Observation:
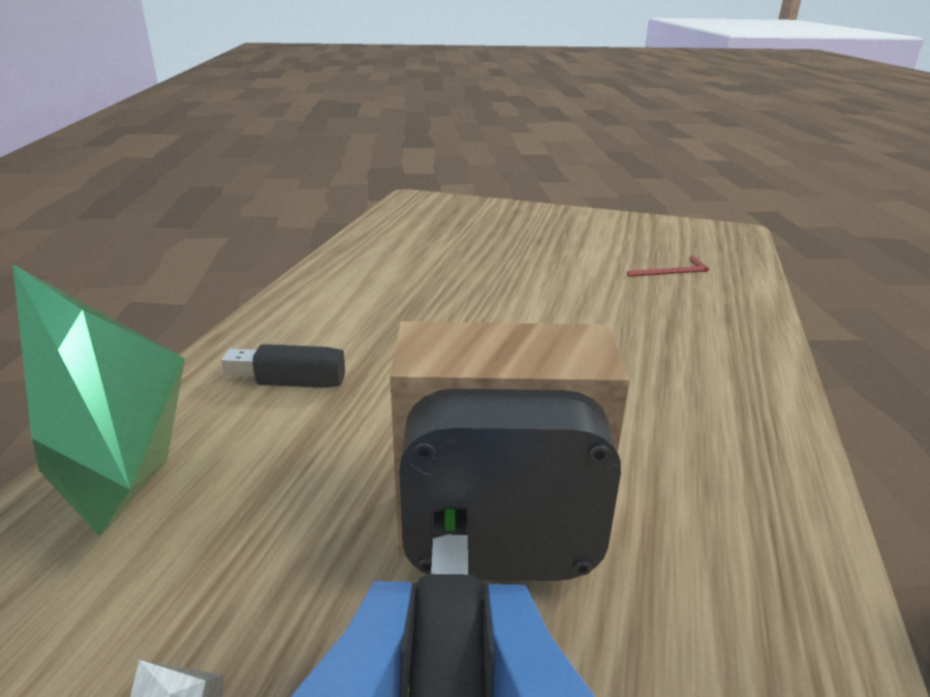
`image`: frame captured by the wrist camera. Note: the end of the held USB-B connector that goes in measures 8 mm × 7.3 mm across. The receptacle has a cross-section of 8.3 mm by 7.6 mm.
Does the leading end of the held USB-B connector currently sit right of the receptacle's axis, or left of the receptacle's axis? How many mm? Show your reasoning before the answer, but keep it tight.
Tip at (450, 547), receptacle at (449, 522)
Gap along the axis ≈ 5.7 mm
Pushed straight in, it lands at (450, 528)
Its miss has a component of 1.0 px right
Scale that way ≈ 4.48 px/mm
Offset = 1.0 / 4.48 = 0.2 mm
=> Right, 0.2 mm
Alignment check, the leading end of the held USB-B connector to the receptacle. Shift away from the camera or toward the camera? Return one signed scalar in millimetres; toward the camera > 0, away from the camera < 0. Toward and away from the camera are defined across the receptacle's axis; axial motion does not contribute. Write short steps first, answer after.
Tip at (450, 547), receptacle at (449, 522)
Gap along the axis ≈ 5.7 mm
Pushed straight in, it lands at (450, 528)
Its miss has a component of 5.4 px away from the camera
Scale that way ≈ 3.28 px/mm
Offset = 5.4 / 3.28 = 1.6 mm
=> 1.6
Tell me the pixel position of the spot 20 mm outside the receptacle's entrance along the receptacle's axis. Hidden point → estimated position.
(447, 597)
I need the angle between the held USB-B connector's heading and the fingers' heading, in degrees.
28°
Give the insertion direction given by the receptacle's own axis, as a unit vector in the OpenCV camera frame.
[0.00, -0.50, 0.87]
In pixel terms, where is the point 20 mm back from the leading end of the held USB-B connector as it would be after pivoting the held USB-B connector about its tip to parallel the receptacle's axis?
(447, 627)
